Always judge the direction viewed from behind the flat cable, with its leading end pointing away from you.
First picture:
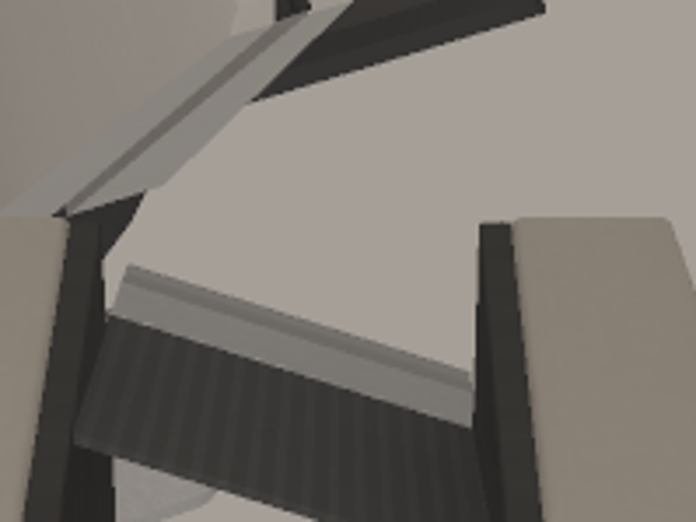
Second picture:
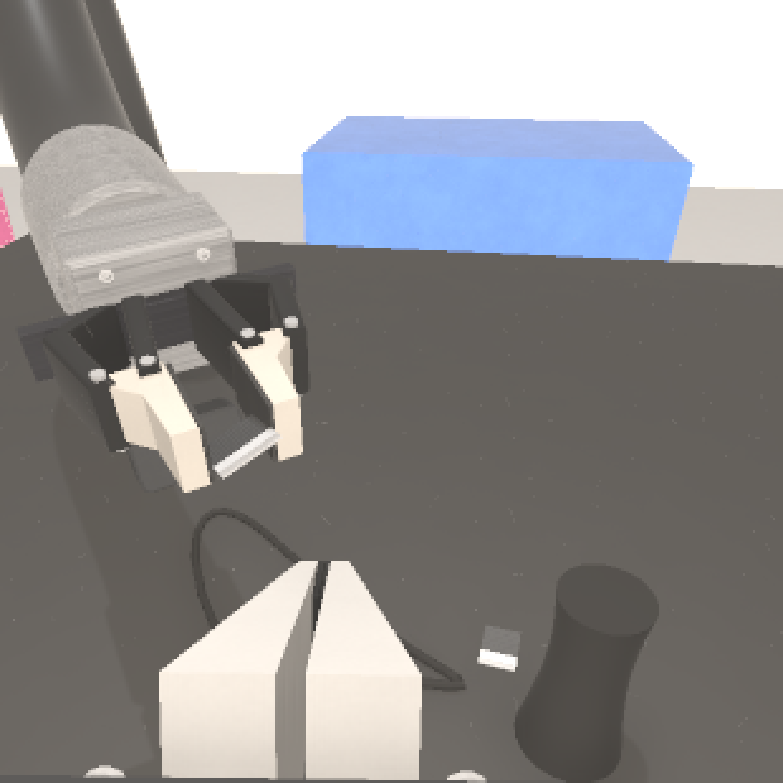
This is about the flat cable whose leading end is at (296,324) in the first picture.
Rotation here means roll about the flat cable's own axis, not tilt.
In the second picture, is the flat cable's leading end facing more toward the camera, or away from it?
toward
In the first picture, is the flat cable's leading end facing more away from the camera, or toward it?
away
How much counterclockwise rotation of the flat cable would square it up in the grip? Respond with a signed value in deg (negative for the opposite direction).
18
